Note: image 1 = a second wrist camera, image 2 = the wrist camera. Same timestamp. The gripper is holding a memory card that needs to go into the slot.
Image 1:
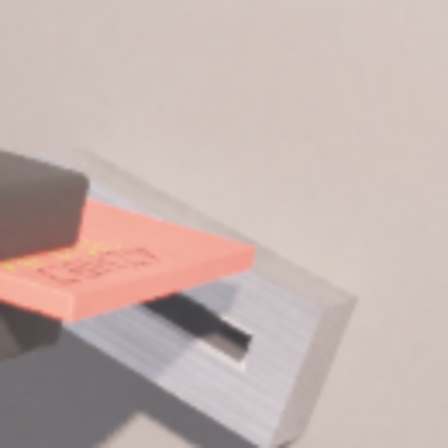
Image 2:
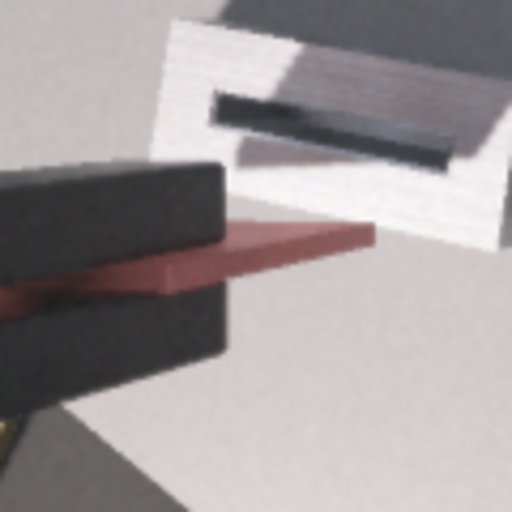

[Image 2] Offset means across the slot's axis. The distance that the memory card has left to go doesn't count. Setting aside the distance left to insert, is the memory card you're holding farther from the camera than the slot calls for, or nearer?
Farther
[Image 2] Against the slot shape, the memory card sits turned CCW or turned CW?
CCW
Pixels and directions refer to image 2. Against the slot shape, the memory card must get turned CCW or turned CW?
CW
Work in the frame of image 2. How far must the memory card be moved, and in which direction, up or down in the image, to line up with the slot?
8 mm up
